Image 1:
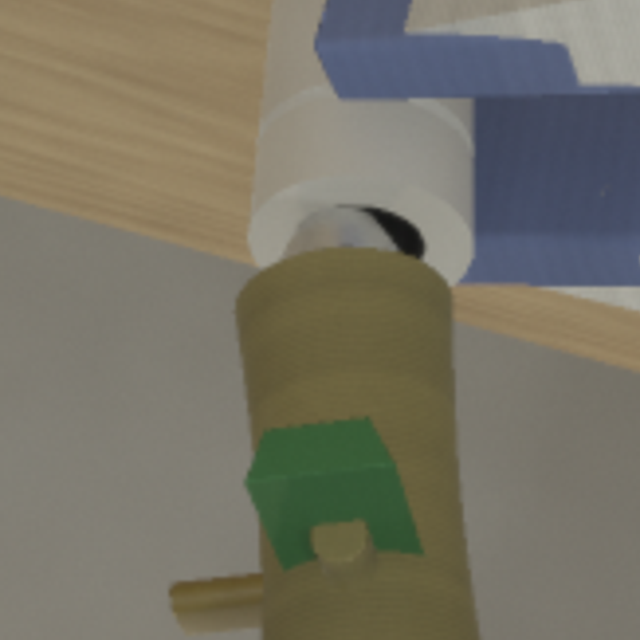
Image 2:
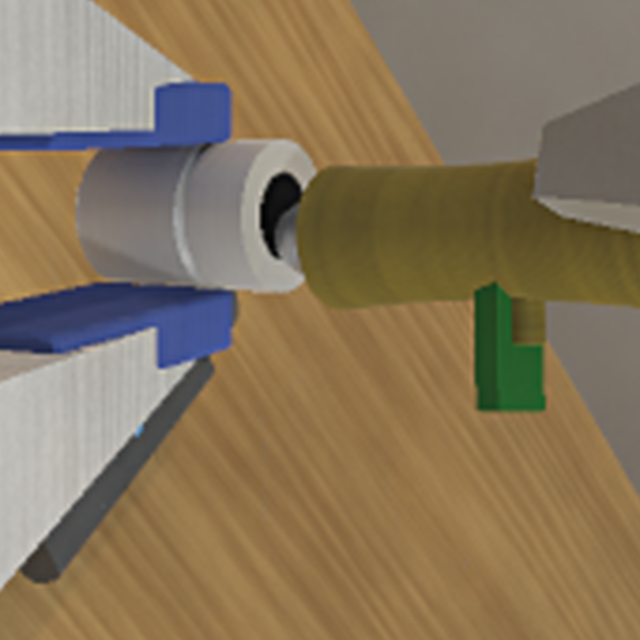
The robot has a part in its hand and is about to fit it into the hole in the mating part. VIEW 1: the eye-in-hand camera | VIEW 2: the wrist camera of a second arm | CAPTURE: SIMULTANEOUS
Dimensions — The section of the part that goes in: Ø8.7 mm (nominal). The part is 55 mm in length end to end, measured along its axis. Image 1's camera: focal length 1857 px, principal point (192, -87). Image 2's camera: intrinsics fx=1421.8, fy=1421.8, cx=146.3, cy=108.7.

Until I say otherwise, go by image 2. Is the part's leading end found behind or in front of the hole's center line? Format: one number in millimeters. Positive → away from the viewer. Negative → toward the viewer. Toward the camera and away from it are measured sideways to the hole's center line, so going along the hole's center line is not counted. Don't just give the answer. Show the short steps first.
Image 2: tip at (292, 239), hole at (284, 215)
Image 1: tip at (337, 231), hole at (360, 245)
Let g be the gap along the axis, d the offset away from image 2's camera, and s the offset downward in image 2
s ≈ 2.5 mm
In image 2 it looks 1.0 mm out along the axis: 0.84 g + 0.54 d - 0.01 s = 1.0
In image 1 it looks -1.7 mm across the axis (right is positive): -0.97 d - 0.24 s = -1.7
Solving: g = 0.5 mm, d = 1.1 mm
=> 1.1
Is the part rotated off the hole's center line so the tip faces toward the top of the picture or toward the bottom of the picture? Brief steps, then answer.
Tip at (292, 239)
30 mm back along its center line: (543, 229)
If it were straight, that would be at (558, 249)
The difference has a component of 20.0 px toward the top of the picture
At about 10.55 px/mm, that's 20.0 / 10.55 = 1.9 mm
Its back end leans asin(1.9 / 30) = 4° that way, so its tip points toward the bottom of the picture
=> Down
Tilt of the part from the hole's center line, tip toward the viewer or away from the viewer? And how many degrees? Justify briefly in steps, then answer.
If it were straight, the part would be seen about 58° from end-on
It's seen about 52° from end-on
Its back end leans 58 - 52 = 6° toward the viewer, so its tip points away from the viewer
=> Away, 6 deg
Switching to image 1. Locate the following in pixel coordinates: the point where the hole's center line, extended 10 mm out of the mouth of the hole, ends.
(354, 362)
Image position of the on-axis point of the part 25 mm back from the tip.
(364, 561)
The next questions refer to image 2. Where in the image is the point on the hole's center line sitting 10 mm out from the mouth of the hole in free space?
(365, 218)
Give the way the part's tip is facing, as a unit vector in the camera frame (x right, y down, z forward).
[-0.72, 0.09, 0.69]
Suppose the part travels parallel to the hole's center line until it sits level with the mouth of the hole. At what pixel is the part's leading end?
(288, 239)
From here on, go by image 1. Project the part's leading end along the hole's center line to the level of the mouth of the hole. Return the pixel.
(337, 226)
